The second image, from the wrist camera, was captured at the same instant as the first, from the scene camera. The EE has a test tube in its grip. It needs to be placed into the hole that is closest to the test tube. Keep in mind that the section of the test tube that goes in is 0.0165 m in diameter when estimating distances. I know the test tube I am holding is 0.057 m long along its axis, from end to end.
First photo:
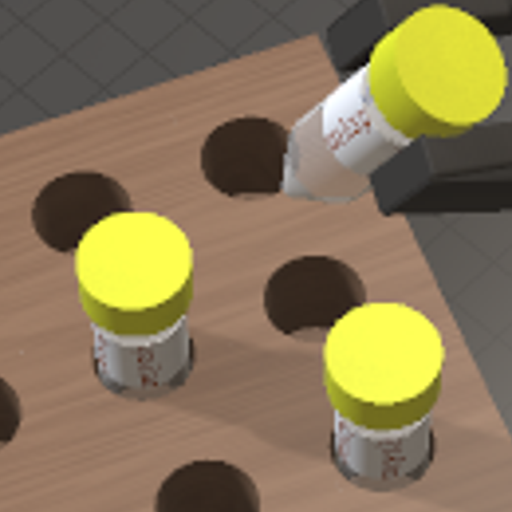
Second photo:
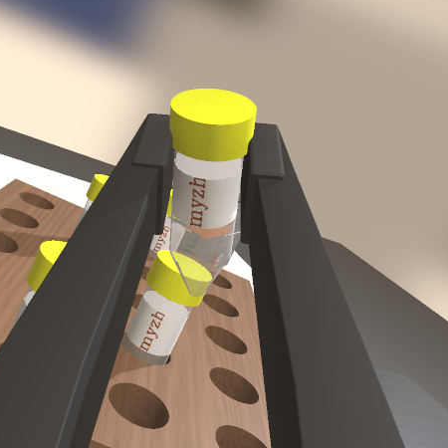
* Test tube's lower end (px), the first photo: x=293, y=186
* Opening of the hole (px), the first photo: x=314, y=298
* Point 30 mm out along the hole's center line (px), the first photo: x=313, y=206
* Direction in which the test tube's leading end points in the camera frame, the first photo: [-0.43, 0.26, 0.86]
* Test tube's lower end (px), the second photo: x=196, y=291
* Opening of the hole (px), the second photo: x=139, y=404
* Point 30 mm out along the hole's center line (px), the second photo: x=183, y=312
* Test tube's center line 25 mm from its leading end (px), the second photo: x=203, y=218
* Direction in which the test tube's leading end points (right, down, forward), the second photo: [-0.06, 0.87, 0.48]
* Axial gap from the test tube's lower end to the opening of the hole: 35.8 mm
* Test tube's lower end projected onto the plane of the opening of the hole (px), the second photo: x=144, y=400
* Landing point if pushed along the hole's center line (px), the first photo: x=296, y=297
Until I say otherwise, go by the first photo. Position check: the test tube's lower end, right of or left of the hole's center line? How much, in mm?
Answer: 3.4 mm left
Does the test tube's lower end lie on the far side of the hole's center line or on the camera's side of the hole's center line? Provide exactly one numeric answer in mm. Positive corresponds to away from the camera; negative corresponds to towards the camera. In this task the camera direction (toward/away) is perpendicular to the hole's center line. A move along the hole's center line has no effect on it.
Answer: 0.3
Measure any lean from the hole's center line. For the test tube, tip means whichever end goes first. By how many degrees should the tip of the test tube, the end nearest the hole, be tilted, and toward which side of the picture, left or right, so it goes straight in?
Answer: 26.5° to the right
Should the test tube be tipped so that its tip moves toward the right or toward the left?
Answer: Its tip should move toward the right.
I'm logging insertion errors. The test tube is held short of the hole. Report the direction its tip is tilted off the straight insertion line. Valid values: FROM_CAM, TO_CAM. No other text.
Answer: FROM_CAM
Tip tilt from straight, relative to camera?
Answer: 12.5° away from the camera.
